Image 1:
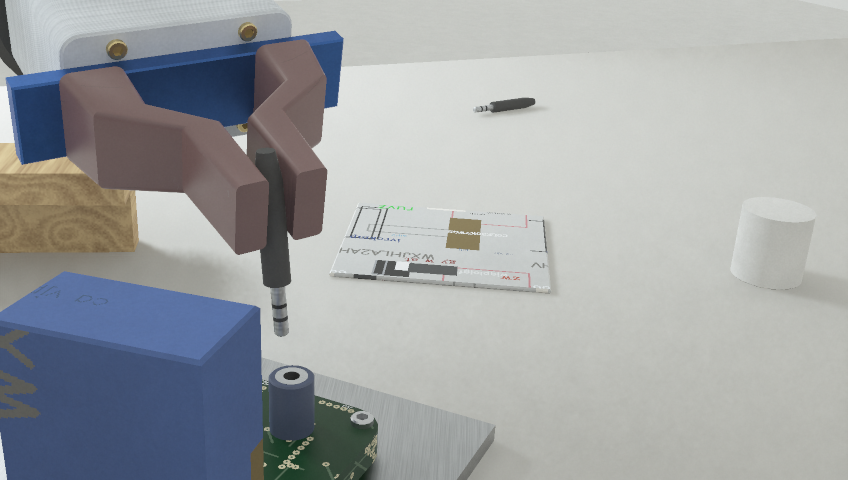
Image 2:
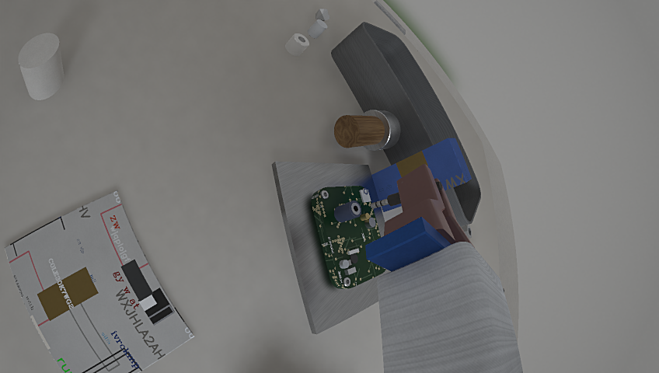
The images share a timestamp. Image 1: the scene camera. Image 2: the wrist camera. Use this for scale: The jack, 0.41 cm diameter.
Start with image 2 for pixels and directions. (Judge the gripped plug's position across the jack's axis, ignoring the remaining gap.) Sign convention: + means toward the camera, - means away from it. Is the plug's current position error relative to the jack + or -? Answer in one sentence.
The error is -.

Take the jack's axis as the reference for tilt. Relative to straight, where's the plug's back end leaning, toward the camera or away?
It's leaning away from the camera.

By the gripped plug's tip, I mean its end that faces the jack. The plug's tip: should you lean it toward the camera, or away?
away

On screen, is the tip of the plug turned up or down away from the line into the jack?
up

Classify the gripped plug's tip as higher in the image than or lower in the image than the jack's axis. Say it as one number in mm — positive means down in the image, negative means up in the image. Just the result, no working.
2.0

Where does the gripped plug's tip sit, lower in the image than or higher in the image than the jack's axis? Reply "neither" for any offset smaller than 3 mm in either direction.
neither
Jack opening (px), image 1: (291, 376)
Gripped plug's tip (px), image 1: (281, 334)
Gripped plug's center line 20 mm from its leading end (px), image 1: (275, 258)
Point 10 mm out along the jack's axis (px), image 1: (291, 340)
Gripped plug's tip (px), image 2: (371, 206)
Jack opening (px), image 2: (355, 208)
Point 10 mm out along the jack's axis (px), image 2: (367, 204)
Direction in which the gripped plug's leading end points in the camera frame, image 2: [-0.68, 0.27, 0.68]
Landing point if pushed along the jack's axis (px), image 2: (357, 211)
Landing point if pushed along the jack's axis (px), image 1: (282, 376)
